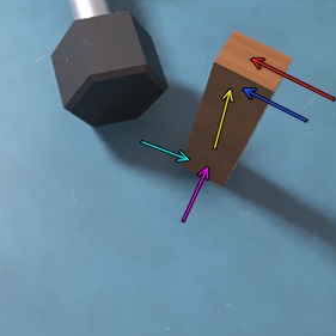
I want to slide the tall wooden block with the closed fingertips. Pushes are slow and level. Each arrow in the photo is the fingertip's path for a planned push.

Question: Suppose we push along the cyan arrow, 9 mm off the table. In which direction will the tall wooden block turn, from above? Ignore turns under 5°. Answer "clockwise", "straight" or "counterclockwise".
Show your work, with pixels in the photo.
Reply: The push goes from [141, 141] to [187, 159].
In the photo, it goes mostly right.
The center of mass is at [228, 120]. Projected to the push's height, it's at [212, 156].
The push's line passes below the center of mass.
Pushing right, below the center of mass, turns it counterclockwise.
Answer: counterclockwise
